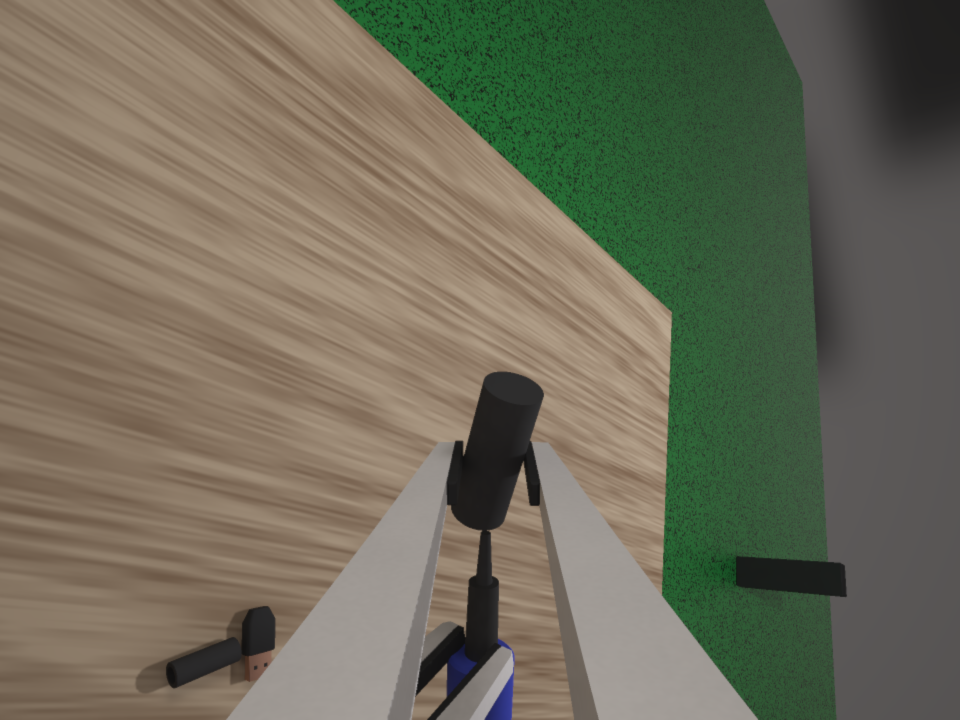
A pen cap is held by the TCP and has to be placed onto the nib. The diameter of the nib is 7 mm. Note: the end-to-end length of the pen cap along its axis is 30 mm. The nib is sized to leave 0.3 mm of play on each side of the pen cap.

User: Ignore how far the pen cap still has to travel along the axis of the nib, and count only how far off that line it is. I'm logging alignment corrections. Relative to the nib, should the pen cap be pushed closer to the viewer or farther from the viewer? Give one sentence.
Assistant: It should be pushed closer to the viewer.
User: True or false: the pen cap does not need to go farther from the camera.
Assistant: True
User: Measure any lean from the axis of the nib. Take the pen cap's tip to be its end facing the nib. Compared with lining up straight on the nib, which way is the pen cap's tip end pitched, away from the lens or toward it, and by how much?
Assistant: Away from the lens, 19°
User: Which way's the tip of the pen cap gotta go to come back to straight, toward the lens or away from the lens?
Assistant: Toward
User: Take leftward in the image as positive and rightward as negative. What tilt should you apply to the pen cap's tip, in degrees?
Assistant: -11°
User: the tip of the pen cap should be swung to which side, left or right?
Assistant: right
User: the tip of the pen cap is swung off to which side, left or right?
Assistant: left
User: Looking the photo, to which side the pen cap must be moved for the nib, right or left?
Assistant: Right
